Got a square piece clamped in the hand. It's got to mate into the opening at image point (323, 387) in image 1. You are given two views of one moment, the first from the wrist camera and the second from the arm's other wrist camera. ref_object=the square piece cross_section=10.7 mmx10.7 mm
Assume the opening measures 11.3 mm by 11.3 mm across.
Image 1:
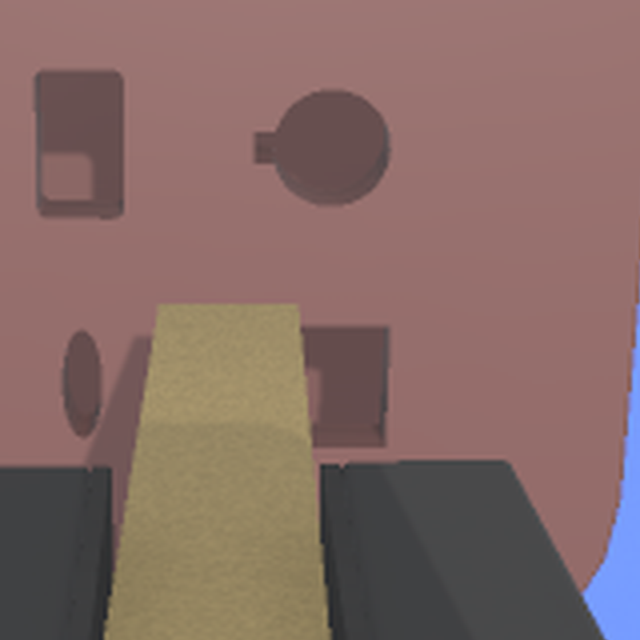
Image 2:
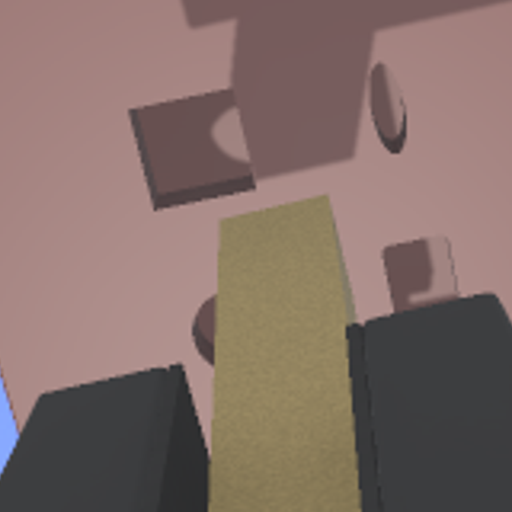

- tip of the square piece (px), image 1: (229, 370)
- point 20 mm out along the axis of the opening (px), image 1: (337, 469)
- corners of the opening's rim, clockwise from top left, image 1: (260, 324), (390, 326), (385, 448), (258, 446)
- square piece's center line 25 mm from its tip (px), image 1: (226, 475)
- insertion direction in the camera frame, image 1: [-0.02, -0.37, 0.93]
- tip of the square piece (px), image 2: (287, 257)
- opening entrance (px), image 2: (192, 150)
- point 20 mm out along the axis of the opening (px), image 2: (180, 203)
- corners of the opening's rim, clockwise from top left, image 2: (127, 109), (232, 87), (256, 189), (153, 210)
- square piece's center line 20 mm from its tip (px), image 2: (292, 338)
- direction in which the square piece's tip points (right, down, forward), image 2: [-0.04, -0.40, 0.92]
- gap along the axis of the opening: 19.1 mm
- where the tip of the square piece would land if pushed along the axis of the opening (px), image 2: (287, 202)
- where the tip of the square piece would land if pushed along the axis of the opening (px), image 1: (226, 300)
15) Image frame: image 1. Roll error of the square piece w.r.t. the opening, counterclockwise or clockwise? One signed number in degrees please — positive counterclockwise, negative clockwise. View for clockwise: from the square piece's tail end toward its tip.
1.5
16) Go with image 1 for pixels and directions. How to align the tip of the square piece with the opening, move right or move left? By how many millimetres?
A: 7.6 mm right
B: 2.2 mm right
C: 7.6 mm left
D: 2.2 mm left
A
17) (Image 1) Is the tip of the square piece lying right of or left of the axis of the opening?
left
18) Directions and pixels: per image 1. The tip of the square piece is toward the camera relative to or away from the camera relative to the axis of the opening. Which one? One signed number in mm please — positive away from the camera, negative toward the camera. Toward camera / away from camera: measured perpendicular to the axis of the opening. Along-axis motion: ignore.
-8.7
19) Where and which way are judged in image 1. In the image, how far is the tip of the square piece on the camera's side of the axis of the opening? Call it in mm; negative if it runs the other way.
8.7
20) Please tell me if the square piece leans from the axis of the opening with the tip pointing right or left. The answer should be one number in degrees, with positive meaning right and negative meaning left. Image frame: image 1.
0.8
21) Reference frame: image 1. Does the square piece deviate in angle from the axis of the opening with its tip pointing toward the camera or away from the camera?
away
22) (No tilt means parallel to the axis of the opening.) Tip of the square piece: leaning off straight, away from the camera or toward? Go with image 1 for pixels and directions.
Away
